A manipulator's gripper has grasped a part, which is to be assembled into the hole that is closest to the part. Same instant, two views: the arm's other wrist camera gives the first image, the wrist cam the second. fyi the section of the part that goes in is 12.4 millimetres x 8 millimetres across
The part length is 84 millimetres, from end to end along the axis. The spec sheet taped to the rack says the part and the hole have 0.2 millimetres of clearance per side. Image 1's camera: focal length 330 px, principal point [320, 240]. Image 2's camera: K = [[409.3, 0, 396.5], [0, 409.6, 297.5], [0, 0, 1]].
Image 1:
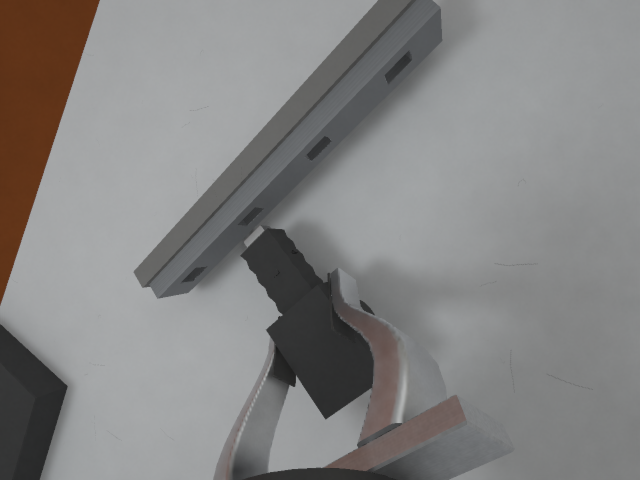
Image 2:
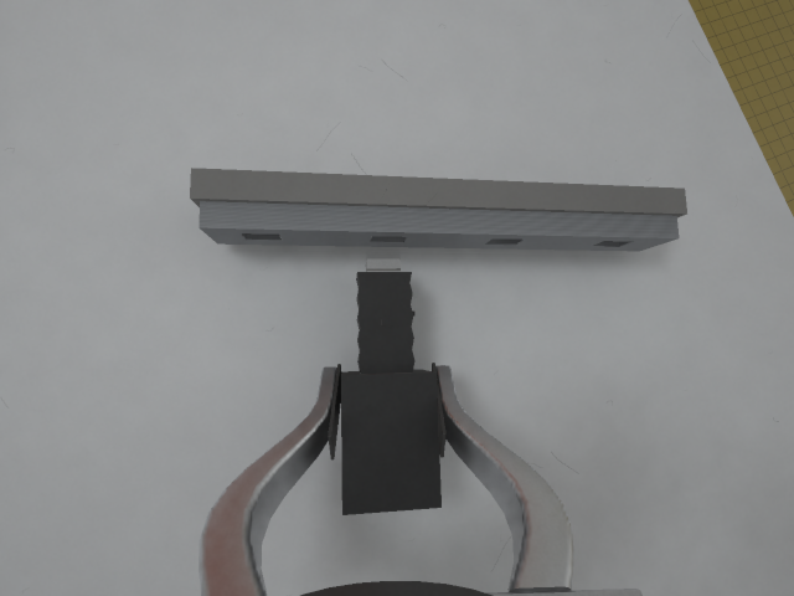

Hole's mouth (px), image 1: [251, 217]
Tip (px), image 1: [256, 233]
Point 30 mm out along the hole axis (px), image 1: [285, 265]
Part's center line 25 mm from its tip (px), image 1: [285, 274]
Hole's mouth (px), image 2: [388, 239]
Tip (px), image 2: [382, 261]
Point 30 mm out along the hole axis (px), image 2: [389, 318]
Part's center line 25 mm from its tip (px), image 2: [384, 327]
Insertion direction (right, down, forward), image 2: [-0.02, -0.99, 0.12]
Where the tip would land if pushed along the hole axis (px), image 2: [382, 239]
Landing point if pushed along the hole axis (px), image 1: [246, 220]

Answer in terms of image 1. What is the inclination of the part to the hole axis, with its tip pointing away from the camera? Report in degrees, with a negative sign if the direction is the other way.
1

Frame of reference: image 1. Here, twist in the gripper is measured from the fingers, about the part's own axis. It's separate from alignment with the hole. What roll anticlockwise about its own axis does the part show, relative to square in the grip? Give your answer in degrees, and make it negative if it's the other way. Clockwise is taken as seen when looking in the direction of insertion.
-5
